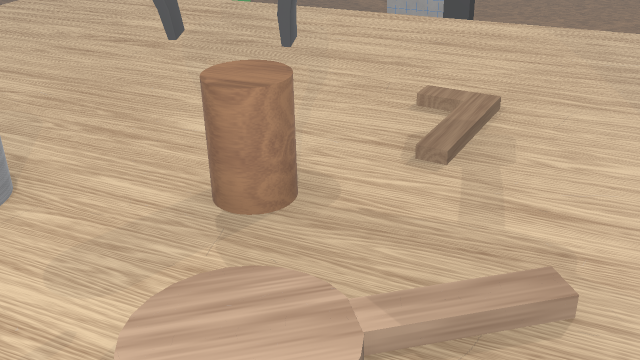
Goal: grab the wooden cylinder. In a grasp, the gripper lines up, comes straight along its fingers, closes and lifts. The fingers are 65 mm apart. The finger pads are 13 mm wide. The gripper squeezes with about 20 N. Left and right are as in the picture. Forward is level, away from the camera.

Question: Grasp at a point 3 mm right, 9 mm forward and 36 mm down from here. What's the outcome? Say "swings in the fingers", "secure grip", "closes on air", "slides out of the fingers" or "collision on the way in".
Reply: secure grip
